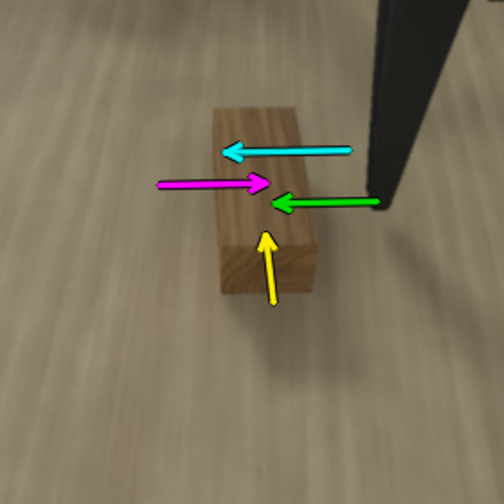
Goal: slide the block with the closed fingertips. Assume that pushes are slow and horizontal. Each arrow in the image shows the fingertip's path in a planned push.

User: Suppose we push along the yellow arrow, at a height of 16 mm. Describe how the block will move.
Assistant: It slides along with almost no turn.

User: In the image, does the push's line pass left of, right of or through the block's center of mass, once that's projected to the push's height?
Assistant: Through it

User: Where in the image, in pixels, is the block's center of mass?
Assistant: (259, 195)

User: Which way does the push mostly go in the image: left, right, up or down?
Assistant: up

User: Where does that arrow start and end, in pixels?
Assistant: From (273, 302) to (265, 235)
